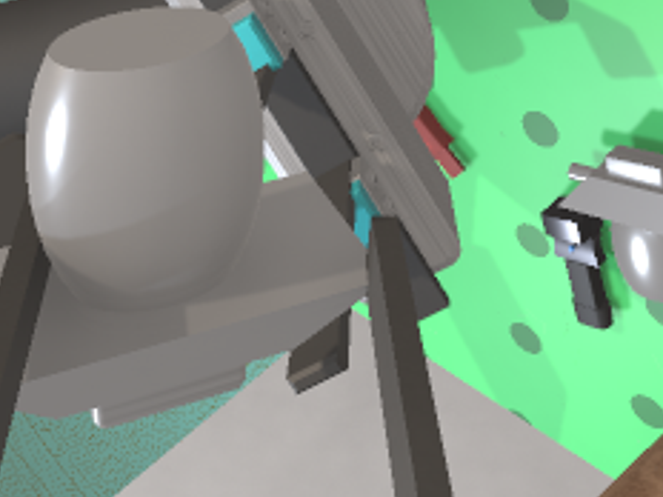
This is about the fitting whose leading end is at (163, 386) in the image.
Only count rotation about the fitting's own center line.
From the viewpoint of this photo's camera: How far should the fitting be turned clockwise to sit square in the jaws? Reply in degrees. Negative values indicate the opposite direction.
+22.6
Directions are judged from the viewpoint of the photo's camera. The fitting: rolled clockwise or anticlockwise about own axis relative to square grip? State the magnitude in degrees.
anticlockwise, 22.6 degrees
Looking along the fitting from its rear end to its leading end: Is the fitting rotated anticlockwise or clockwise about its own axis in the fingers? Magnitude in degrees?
anticlockwise, 22.6 degrees
